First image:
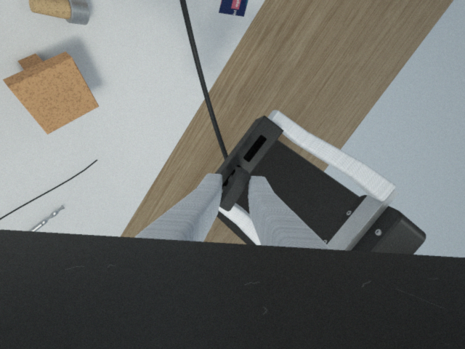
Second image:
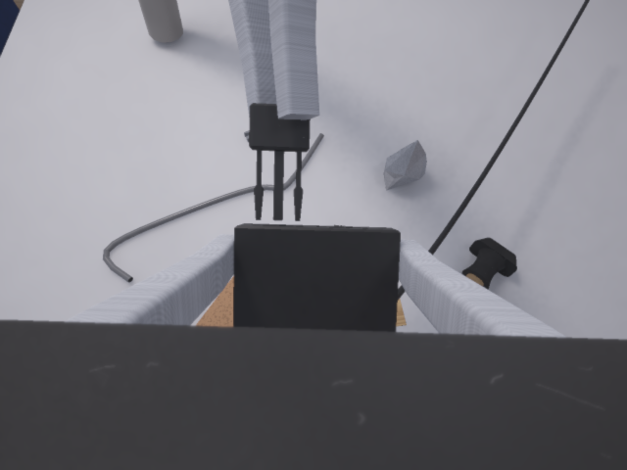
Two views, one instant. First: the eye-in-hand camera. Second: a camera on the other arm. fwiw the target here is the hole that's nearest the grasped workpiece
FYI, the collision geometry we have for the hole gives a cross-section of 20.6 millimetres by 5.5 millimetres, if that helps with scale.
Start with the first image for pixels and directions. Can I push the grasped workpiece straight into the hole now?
No. Roll the grasped workpiece 5 deg clockwise, as seen from its rear end. Then push it straight in.

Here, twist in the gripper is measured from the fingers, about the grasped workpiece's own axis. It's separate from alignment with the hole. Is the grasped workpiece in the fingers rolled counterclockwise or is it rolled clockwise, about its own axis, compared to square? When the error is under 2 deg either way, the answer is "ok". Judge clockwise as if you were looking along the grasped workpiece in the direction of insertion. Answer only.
clockwise
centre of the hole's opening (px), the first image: (232, 178)
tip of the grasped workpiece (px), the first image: (232, 178)
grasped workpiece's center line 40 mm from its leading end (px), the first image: (234, 189)
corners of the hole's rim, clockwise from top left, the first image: (237, 164), (244, 168), (226, 192), (220, 187)
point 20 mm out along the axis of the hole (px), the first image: (233, 183)
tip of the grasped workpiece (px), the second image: (278, 220)
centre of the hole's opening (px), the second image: (277, 225)
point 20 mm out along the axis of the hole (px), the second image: (278, 175)
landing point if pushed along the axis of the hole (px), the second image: (277, 225)
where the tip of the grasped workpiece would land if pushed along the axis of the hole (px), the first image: (232, 178)
